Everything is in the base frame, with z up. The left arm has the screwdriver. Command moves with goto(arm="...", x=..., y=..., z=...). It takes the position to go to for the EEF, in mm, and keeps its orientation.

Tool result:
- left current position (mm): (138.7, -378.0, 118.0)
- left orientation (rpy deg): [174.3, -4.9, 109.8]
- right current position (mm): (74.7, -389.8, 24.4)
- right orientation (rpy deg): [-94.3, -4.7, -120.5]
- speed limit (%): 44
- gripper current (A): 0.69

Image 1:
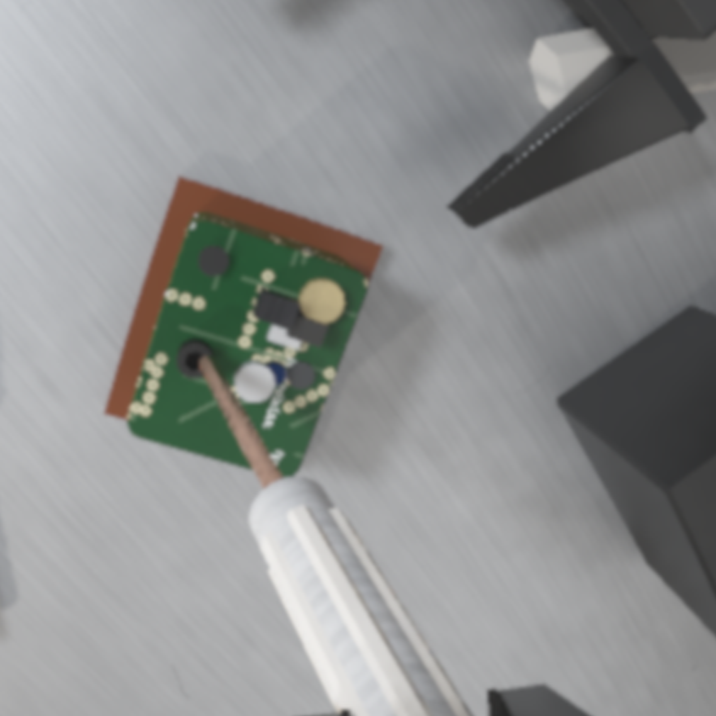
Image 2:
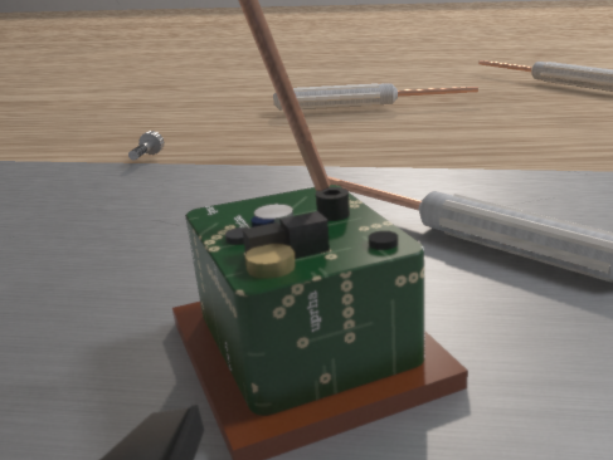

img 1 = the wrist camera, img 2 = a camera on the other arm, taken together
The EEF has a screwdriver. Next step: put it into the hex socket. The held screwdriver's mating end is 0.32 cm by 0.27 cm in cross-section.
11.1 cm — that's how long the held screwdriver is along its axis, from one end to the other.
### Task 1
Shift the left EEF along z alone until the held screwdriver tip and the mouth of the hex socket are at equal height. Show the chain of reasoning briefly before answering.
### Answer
Now at (138.7, -378.0, 118.0)
Move by (0.0, 0.0, -1.6)
x: 138.7 + 0.0 = 138.7
y: -378.0 + 0.0 = -378.0
z: 118.0 - 1.6 = 116.4
Final answer: goto(arm="left", x=138.7, y=-378.0, z=116.4)
